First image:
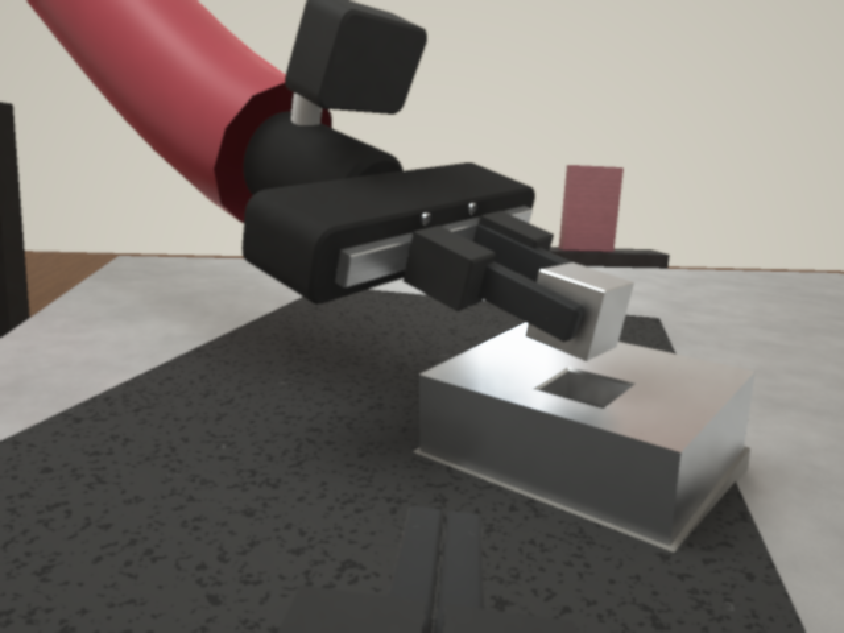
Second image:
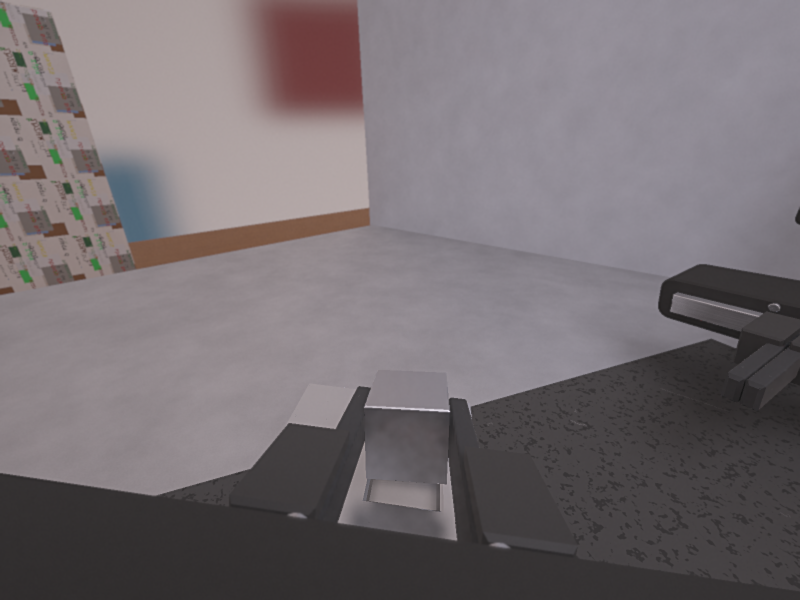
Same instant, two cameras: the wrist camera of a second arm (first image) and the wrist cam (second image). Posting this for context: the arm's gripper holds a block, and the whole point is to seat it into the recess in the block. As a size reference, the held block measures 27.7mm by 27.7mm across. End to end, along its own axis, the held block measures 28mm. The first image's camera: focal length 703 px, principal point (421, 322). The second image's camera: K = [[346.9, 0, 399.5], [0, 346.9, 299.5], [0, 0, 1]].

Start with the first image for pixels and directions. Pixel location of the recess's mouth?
(584, 386)
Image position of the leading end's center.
(570, 342)
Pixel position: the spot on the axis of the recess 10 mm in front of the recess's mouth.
(586, 363)
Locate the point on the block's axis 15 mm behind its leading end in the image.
(579, 307)
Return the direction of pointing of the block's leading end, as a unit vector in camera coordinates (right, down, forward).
[-0.16, 0.93, 0.33]
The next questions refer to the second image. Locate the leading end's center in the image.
(408, 455)
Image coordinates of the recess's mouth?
(406, 472)
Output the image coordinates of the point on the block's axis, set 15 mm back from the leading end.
(409, 420)
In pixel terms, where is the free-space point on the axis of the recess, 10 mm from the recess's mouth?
(408, 454)
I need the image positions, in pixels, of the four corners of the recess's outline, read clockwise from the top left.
(377, 442), (439, 450), (440, 509), (366, 498)
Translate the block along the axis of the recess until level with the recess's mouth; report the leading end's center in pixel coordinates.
(405, 487)
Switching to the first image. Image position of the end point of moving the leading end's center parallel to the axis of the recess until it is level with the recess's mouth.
(568, 382)
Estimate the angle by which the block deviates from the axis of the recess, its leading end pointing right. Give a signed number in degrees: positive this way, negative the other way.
-10
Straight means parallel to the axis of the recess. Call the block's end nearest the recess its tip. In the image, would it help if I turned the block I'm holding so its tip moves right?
Yes
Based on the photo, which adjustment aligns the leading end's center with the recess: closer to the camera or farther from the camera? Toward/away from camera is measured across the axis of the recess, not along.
Closer
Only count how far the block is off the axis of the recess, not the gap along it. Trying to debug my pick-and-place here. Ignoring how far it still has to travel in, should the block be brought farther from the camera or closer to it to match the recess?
Closer
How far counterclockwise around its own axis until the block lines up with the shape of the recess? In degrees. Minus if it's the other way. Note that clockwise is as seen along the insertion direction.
0
